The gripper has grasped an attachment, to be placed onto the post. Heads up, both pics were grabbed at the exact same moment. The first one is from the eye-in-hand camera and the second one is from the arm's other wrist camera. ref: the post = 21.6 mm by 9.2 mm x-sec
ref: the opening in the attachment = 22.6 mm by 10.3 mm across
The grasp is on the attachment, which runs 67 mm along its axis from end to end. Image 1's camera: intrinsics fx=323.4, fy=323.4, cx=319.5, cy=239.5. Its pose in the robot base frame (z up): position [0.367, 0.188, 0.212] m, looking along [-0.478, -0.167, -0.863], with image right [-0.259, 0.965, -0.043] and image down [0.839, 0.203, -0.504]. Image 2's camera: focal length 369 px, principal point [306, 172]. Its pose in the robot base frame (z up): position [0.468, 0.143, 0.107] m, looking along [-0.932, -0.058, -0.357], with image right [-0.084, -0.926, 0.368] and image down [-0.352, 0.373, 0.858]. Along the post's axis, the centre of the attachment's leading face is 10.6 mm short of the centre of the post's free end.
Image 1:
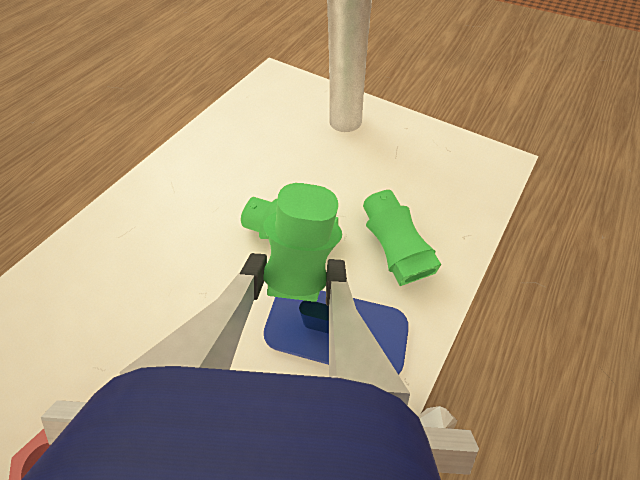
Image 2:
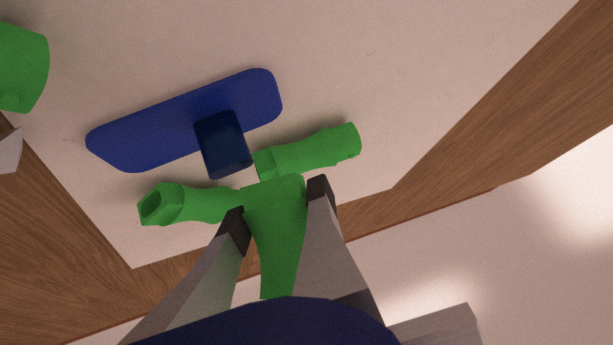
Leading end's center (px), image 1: [293, 287]
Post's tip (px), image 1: [317, 310]
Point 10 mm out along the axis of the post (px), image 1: [316, 304]
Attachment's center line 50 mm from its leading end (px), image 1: [303, 228]
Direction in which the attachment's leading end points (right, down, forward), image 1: [-0.15, 0.63, 0.76]
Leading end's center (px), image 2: [272, 181]
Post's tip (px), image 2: [231, 169]
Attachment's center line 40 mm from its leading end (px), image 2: [291, 267]
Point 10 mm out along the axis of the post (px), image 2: [238, 188]
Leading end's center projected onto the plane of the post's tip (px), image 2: [264, 162]
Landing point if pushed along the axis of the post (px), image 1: [295, 293]
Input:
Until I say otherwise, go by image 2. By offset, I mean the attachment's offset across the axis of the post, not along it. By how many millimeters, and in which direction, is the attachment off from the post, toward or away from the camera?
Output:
4.8 mm away from the camera
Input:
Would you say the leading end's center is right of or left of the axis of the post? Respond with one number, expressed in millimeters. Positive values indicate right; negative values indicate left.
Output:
15.6
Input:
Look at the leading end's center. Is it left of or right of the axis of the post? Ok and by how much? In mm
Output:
Right, 15.6 mm
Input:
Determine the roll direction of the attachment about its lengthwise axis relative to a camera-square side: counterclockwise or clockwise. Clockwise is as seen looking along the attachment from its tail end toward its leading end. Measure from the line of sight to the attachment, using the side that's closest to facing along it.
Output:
Counterclockwise
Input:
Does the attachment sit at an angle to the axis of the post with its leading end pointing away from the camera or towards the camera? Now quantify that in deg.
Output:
Towards, 12 degrees
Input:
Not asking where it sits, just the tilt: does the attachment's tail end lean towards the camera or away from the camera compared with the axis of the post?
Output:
Away
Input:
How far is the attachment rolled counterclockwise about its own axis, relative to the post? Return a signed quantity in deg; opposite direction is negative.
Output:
12
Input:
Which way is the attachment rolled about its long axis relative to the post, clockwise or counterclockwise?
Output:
Counterclockwise
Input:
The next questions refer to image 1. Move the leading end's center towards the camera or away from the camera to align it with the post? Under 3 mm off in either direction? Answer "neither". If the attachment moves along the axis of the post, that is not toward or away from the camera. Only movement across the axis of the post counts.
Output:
Towards
